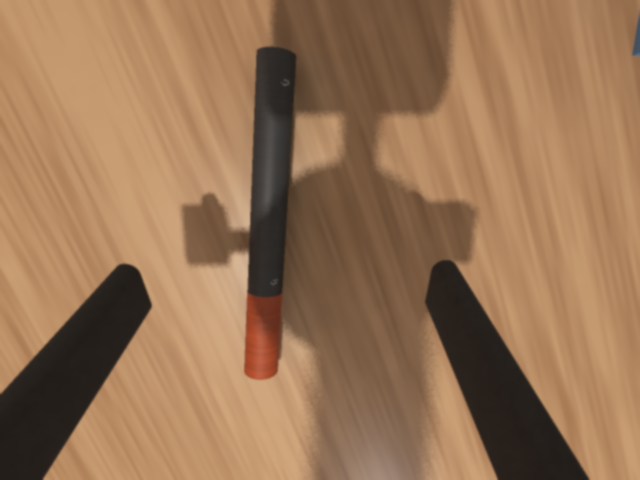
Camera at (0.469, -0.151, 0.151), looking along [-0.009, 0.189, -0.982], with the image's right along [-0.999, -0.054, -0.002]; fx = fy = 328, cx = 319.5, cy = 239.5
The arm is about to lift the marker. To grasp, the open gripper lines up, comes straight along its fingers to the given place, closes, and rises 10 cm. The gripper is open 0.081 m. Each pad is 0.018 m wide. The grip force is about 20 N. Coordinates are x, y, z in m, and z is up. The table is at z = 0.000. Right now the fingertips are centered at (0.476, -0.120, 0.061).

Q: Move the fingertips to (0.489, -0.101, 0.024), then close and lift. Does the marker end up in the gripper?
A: No
